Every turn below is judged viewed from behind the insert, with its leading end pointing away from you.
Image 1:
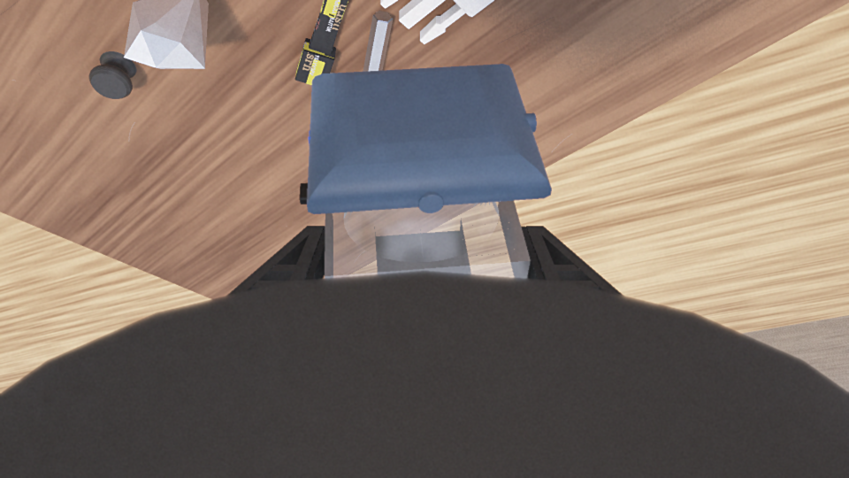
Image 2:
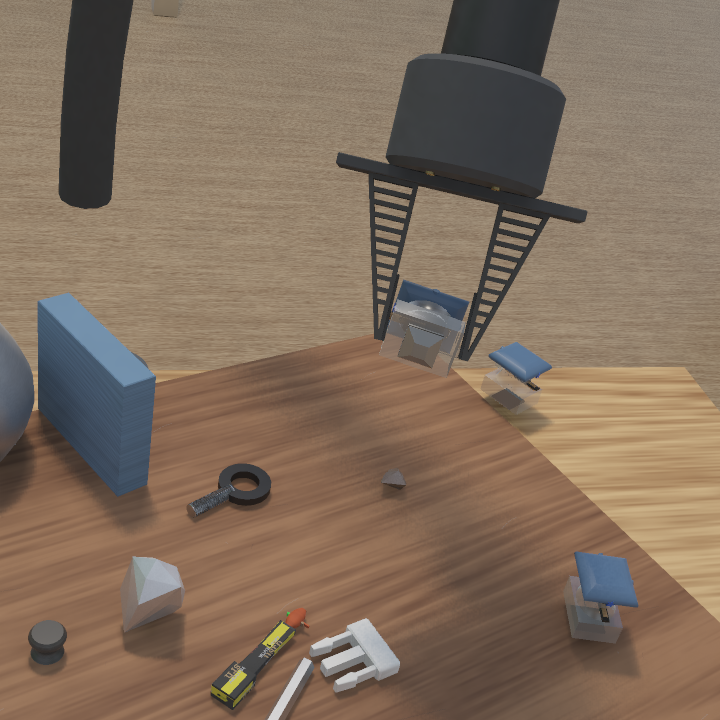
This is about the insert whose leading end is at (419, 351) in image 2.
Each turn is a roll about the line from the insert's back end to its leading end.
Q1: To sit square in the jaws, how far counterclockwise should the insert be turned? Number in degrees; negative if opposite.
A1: -6

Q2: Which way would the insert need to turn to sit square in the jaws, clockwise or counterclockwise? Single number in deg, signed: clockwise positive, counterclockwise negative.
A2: 6
